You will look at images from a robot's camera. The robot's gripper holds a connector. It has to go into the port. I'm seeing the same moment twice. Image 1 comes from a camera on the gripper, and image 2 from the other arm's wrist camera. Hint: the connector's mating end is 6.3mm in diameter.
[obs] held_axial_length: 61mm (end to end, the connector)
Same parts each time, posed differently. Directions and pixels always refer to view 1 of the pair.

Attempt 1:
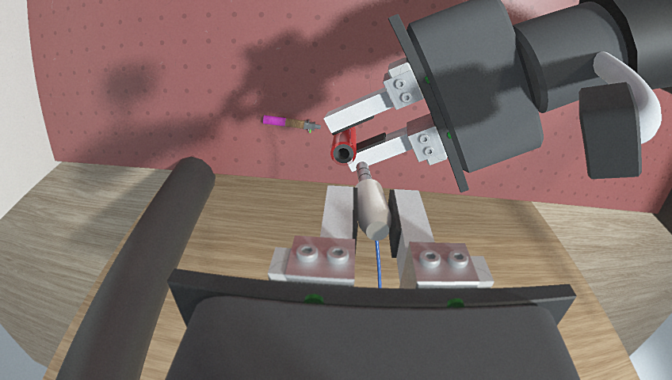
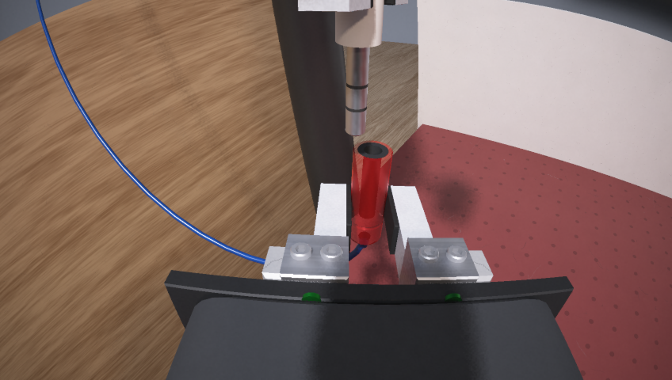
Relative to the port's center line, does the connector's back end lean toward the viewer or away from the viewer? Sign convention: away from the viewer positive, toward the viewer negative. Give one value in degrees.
-1
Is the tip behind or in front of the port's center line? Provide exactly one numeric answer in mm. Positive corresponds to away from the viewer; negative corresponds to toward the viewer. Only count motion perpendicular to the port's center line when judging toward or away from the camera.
2.9
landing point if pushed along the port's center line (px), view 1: (361, 159)

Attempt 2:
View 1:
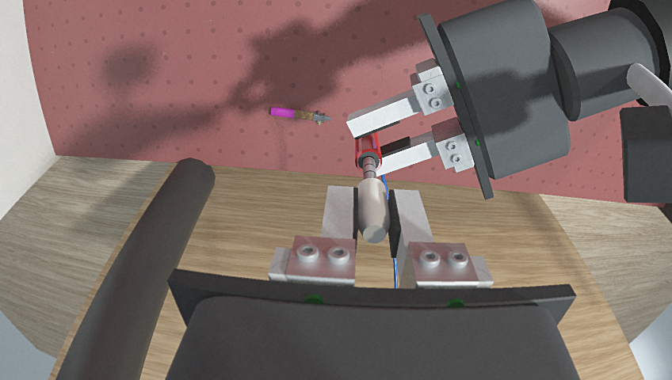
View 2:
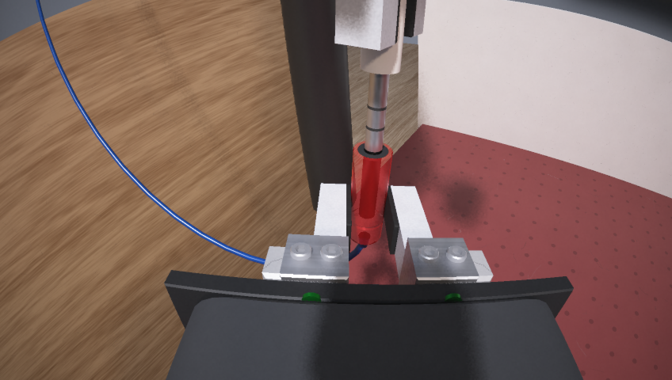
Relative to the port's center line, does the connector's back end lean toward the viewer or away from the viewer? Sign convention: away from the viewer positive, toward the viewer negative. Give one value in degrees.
0
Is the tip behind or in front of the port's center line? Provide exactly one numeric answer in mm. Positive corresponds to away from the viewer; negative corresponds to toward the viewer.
0.0
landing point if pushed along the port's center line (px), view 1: (368, 161)

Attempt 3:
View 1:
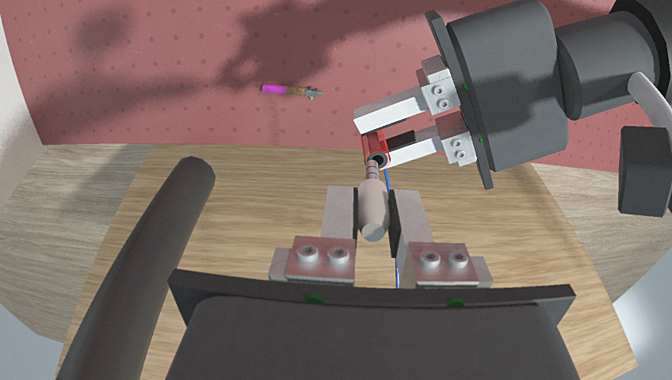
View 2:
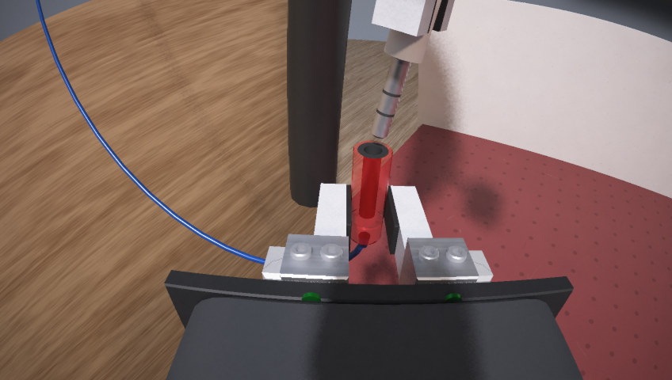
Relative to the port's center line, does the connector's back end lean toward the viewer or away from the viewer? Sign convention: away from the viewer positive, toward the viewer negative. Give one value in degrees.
-11
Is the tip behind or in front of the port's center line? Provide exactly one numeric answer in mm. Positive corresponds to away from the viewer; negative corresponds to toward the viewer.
-0.9
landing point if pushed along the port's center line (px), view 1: (371, 160)

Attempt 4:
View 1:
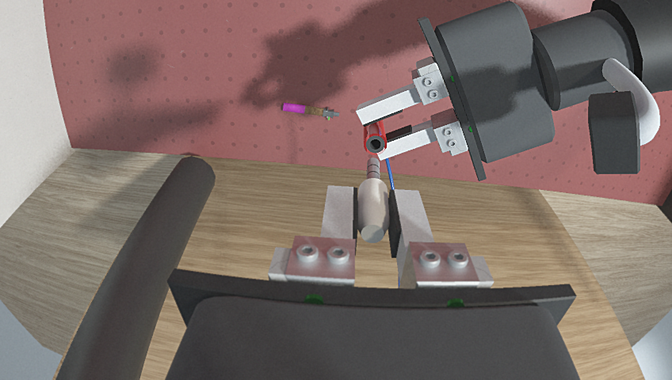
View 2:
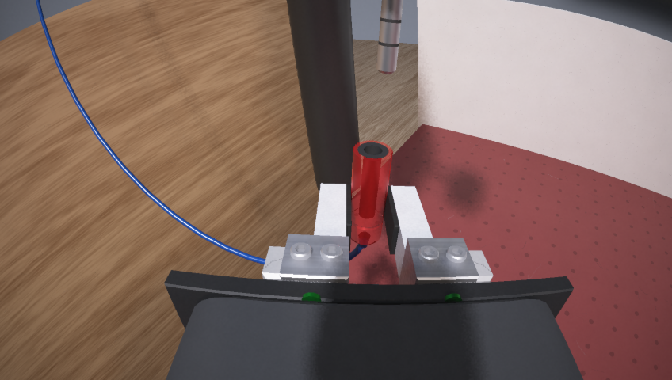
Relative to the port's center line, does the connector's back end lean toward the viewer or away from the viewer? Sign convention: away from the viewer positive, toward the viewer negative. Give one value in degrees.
-1
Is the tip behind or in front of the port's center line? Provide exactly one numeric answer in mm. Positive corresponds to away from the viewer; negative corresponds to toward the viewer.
-1.5
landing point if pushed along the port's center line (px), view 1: (371, 142)

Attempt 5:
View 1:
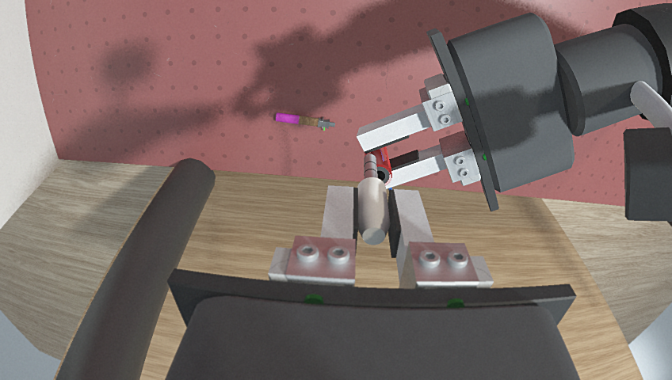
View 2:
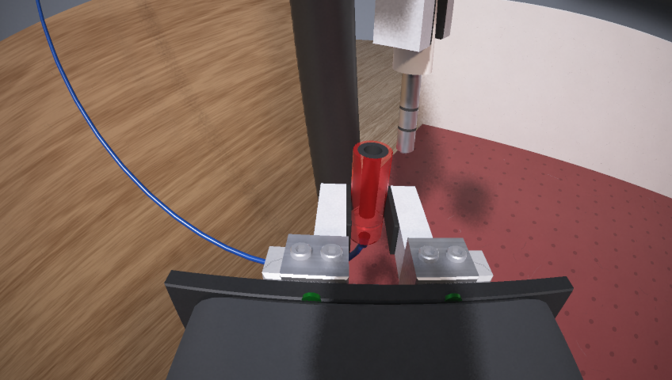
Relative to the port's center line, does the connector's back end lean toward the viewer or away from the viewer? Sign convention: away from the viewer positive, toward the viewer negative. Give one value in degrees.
2
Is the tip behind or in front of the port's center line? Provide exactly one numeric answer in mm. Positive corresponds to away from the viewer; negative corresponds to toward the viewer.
-10.8
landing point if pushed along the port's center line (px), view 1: (369, 158)
